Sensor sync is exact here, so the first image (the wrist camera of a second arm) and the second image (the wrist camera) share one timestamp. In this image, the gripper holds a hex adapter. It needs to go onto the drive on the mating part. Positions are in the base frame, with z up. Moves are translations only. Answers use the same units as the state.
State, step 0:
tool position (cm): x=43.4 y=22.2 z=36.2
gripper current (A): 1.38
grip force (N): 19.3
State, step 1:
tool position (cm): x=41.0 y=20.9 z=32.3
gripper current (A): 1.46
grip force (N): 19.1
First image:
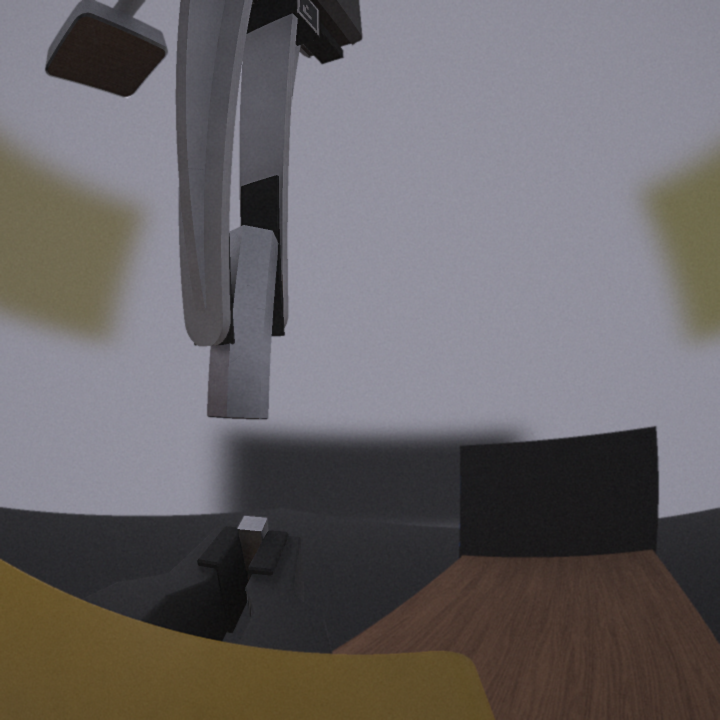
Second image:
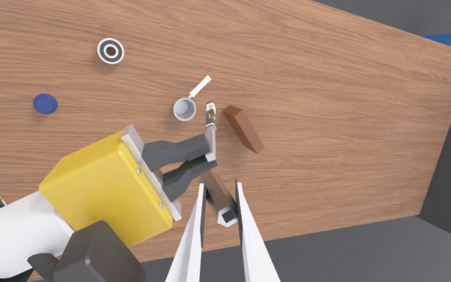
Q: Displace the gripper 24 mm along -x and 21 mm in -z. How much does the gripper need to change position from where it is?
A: x=-2.4 y=0.0 z=-2.1
